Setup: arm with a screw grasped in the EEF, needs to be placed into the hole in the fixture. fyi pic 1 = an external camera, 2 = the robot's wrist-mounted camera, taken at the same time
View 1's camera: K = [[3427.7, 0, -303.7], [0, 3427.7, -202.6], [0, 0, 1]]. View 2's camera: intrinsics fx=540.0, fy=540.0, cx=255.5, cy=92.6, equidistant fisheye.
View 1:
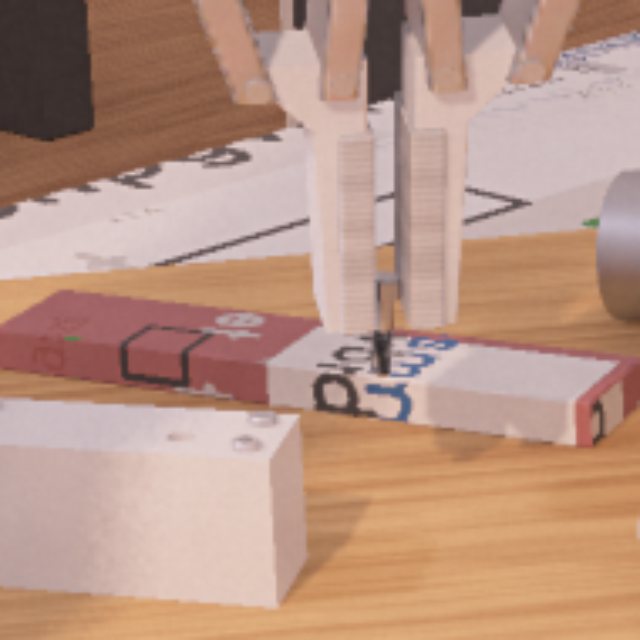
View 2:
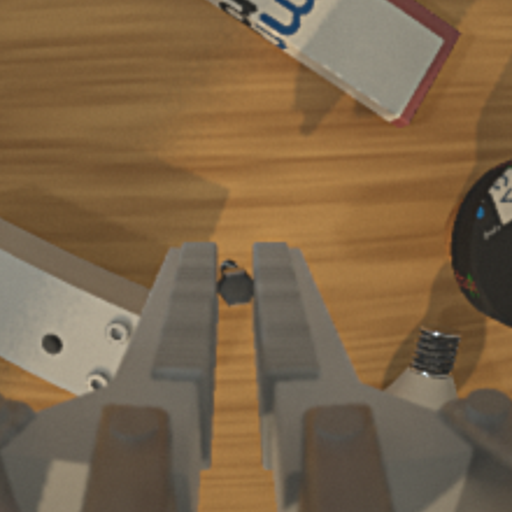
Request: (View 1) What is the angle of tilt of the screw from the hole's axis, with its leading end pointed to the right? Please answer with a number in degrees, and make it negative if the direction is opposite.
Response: -5

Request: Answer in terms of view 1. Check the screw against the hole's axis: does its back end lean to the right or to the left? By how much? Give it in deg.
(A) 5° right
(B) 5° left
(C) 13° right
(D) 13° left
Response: A

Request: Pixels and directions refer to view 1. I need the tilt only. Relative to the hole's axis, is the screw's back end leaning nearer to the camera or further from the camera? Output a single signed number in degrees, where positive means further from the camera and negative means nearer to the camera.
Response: -2

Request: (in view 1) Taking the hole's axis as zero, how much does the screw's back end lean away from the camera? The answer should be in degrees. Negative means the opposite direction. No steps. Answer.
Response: -2

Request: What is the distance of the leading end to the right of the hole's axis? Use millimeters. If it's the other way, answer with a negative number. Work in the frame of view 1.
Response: +37

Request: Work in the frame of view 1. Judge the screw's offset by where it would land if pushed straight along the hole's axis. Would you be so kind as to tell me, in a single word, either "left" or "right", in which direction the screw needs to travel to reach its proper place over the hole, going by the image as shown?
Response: left

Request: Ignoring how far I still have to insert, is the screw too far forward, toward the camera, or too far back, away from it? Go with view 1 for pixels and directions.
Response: It's too far back.

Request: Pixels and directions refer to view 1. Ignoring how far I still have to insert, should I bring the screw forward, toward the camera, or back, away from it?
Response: I should bring it forward.

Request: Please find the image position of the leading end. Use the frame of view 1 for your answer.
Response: (380, 373)

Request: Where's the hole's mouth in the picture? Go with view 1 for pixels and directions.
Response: (181, 437)

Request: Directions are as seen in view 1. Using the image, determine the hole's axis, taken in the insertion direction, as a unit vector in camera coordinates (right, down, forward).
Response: [0.08, 0.99, 0.15]

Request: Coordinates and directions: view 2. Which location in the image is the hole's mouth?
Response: (52, 344)

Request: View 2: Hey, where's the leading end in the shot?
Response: (228, 268)

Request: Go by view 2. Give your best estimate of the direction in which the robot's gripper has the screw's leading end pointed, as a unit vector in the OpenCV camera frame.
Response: [-0.13, 0.13, 0.98]

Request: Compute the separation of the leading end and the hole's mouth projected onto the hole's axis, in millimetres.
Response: 2

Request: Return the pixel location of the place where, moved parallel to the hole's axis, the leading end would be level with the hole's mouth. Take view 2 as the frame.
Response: (228, 266)

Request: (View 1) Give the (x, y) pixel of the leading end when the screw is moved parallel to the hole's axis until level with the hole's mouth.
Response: (381, 386)
